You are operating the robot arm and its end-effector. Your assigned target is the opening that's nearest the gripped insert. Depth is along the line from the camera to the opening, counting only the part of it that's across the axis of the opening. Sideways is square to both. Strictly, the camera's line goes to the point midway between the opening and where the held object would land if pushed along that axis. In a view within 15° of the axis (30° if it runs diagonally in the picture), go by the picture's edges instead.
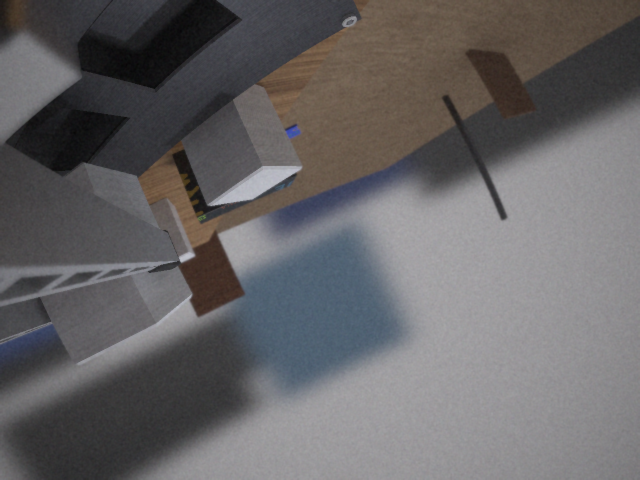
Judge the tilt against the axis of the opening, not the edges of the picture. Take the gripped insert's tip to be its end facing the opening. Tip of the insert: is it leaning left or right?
Left.
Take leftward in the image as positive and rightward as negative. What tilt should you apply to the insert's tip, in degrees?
-5°
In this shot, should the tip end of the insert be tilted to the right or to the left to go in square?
It should be tilted to the right.
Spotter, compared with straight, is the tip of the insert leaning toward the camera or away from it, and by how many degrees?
Toward the camera, 4°
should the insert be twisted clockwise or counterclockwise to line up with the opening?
counterclockwise
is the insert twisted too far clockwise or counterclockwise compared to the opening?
clockwise
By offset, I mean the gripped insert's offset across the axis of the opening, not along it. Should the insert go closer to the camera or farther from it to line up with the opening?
Closer
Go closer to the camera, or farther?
Closer.
